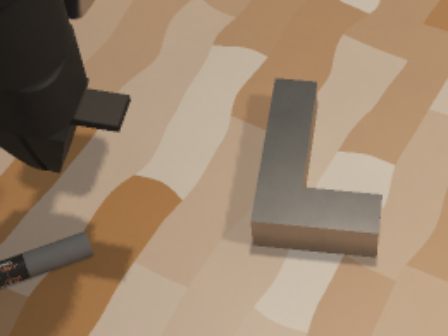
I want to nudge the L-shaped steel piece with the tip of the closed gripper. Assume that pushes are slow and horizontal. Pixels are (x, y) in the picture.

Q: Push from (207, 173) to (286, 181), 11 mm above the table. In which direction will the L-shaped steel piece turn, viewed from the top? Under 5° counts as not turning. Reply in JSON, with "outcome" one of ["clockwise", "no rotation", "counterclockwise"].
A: {"outcome": "no rotation"}
